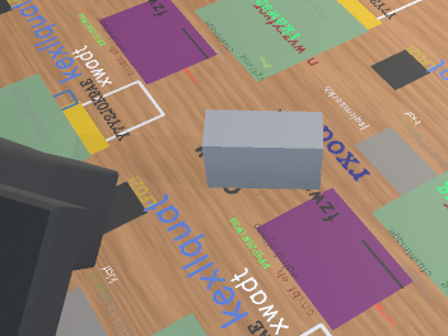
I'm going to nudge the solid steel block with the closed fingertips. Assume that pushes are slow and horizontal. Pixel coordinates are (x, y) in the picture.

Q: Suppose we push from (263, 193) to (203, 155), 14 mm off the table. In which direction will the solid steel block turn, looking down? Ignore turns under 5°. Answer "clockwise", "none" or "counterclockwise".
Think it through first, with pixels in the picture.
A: In the picture, it goes mostly left.
The center of mass is at (264, 150).
The push's line passes below the center of mass.
Pushing left, below the center of mass, turns it clockwise.
Answer: clockwise
